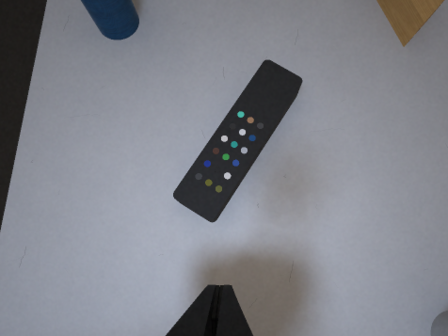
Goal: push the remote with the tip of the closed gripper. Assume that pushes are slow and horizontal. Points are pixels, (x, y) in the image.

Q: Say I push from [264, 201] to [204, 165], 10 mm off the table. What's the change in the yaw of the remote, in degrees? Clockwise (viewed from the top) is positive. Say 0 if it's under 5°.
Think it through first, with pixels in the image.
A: In the image, it goes mostly left.
The center of mass is at [240, 140].
The push's line passes below the center of mass.
Pushing left, below the center of mass, turns it clockwise.
Answer: 28
